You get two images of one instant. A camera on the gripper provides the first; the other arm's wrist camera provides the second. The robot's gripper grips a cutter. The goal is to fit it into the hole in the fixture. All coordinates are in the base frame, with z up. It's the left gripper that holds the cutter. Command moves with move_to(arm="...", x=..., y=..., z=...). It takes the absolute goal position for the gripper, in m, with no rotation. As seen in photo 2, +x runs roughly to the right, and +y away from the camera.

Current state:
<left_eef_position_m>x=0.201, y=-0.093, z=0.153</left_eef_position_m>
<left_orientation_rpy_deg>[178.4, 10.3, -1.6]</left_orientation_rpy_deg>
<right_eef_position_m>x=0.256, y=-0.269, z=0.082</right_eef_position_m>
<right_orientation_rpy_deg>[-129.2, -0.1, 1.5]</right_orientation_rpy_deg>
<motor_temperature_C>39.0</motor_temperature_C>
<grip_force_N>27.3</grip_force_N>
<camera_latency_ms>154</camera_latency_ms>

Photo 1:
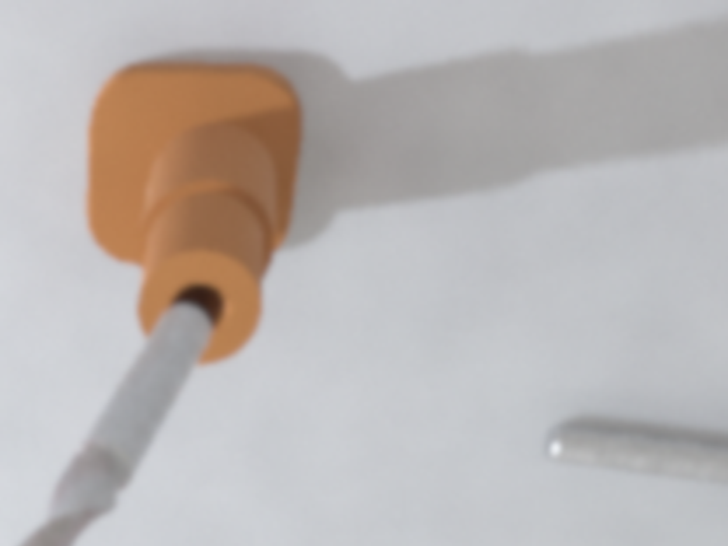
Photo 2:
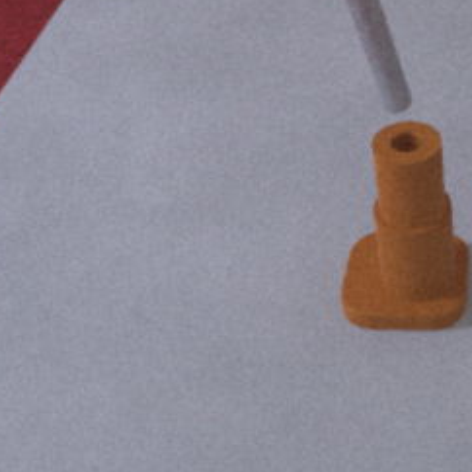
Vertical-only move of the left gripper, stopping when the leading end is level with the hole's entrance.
move_to(arm="left", x=0.201, y=-0.093, z=0.142)
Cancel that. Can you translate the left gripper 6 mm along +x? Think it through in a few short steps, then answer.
Now at x=0.201, y=-0.093, z=0.153
Move by x=0.006, y=0.000, z=0.000
x: 0.201 + 0.006 = 0.207
y: -0.093 + 0.000 = -0.093
z: 0.153 + 0.000 = 0.153
Final answer: move_to(arm="left", x=0.207, y=-0.093, z=0.153)
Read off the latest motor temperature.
39.0 C
